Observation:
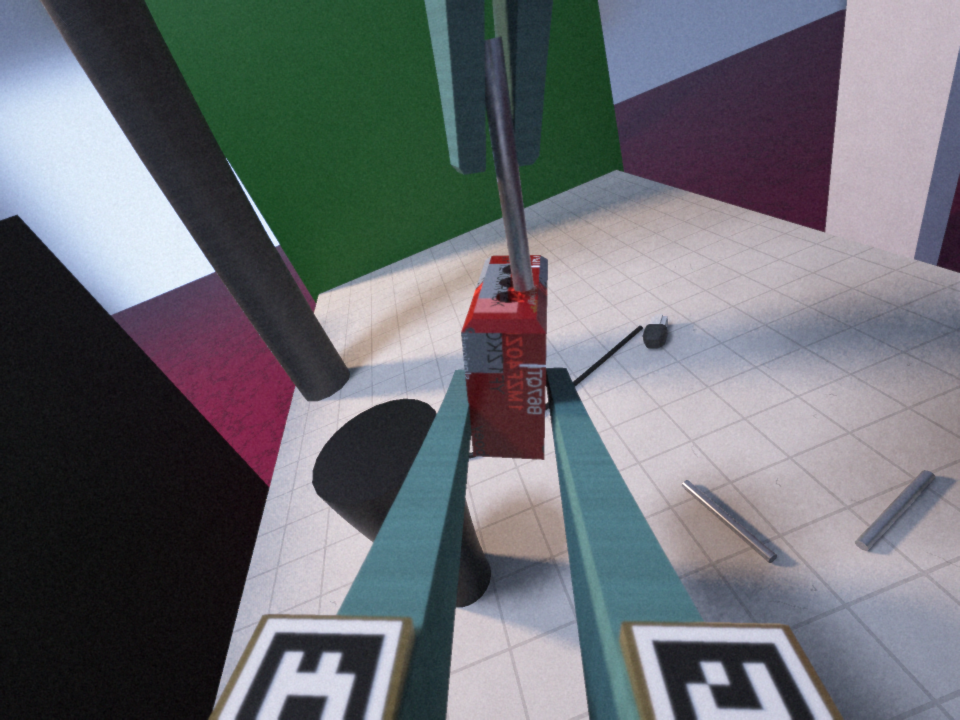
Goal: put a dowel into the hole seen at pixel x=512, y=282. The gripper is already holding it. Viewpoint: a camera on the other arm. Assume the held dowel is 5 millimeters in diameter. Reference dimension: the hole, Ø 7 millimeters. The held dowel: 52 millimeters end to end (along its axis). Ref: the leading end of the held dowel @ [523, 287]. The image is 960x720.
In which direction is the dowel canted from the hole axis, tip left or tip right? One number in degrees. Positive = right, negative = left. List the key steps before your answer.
Tip at [523, 287]
50 mm back along its center line: [489, 49]
If it were straight, that would be at [520, 44]
The difference has a component of 31.0 px left
At about 5.28 px/mm, that's 31.0 / 5.28 = 5.9 mm
Its rear end leans asin(5.9 / 50) = 7° that way, so its tip points right
So: 7
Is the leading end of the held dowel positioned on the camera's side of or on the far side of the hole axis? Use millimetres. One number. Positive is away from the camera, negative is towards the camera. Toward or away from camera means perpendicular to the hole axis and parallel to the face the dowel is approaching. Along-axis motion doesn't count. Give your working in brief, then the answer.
Tip at [523, 287], hole at [512, 282]
Gap along the axis ≈ 1.8 mm
Pushed straight in, it lands at [523, 293]
Its miss has a component of 11.7 px towards the camera
Scale that way ≈ 1.58 px/mm
Offset = 11.7 / 1.58 = 7.4 mm
So: -7.4
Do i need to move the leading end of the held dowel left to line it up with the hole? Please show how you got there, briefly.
Tip at [523, 287], hole at [512, 282]
Gap along the axis ≈ 1.8 mm
Pushed straight in, it lands at [523, 293]
Its miss has a component of 11.6 px right
Scale that way ≈ 3.85 px/mm
Offset = 11.6 / 3.85 = 3.0 mm
So: yes
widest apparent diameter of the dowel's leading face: 20 px
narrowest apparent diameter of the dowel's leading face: 9 px
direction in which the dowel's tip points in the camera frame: [0.18, 0.81, 0.56]
